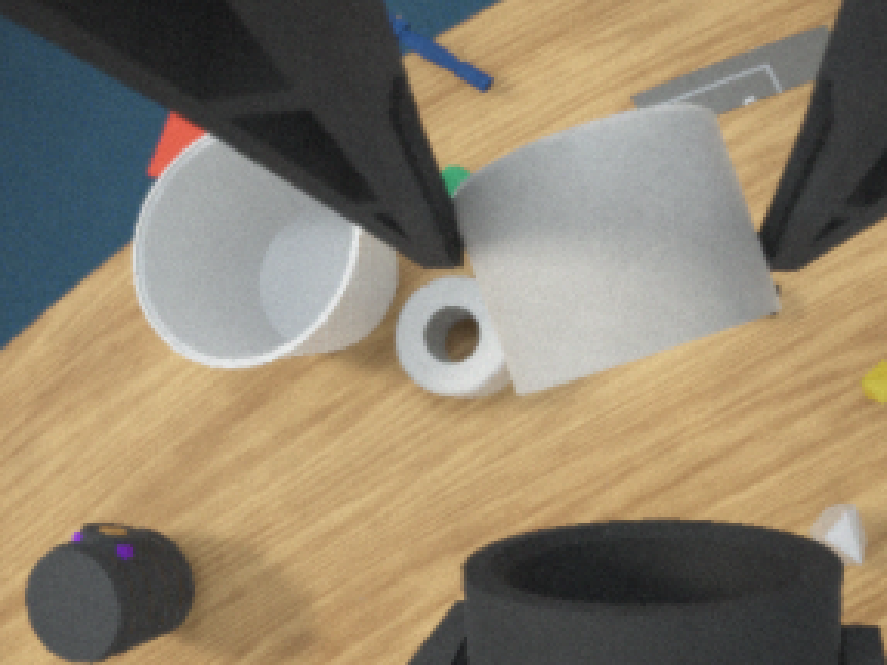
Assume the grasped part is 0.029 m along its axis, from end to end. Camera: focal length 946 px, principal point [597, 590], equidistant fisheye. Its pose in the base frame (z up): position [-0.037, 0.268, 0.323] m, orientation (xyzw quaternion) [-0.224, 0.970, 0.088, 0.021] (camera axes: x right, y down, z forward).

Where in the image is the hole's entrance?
[652, 557]

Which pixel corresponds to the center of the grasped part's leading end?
[649, 349]

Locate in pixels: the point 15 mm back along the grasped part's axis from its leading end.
[614, 247]

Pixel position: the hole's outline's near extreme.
[652, 600]

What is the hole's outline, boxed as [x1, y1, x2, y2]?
[503, 525, 801, 600]

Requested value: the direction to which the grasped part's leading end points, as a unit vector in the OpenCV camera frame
[0.32, 0.91, 0.25]

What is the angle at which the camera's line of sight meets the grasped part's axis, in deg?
88.1

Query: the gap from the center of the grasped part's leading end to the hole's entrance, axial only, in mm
29.8

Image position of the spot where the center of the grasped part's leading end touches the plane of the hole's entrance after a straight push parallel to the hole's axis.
[652, 558]

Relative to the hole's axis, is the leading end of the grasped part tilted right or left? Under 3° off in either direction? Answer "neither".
right

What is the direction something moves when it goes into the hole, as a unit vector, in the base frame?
[-0.44, 0.89, -0.12]

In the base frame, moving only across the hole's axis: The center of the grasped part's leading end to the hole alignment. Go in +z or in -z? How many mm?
0.5 mm -z

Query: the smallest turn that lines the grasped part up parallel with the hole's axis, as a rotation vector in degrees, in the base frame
[2, -1, -17]

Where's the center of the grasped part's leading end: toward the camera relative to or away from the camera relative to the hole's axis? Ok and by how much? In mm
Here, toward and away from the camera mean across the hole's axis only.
0.5 mm toward

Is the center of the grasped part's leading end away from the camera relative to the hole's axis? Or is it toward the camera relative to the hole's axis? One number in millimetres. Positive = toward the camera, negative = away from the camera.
0.5
